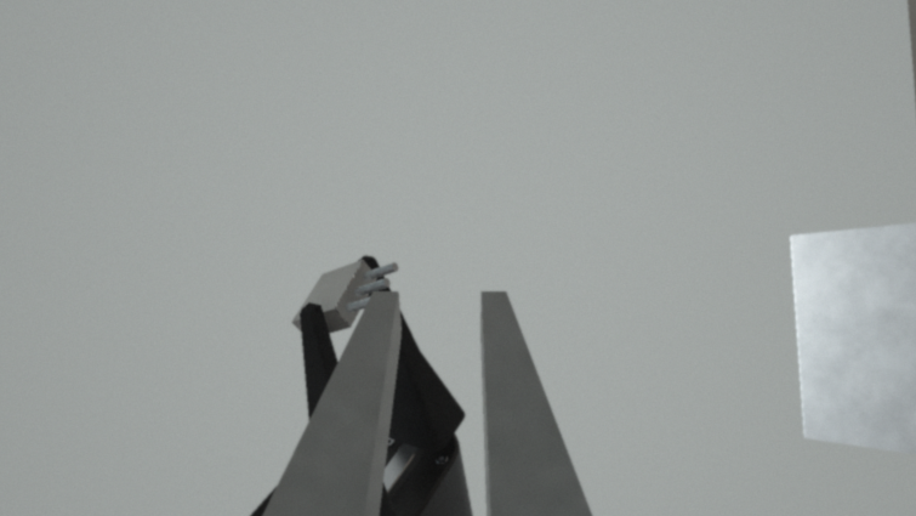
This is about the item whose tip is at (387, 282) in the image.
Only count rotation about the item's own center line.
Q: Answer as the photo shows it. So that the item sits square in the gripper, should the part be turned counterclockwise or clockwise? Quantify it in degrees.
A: 12° clockwise
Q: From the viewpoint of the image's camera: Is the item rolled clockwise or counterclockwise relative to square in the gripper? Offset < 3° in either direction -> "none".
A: Counterclockwise
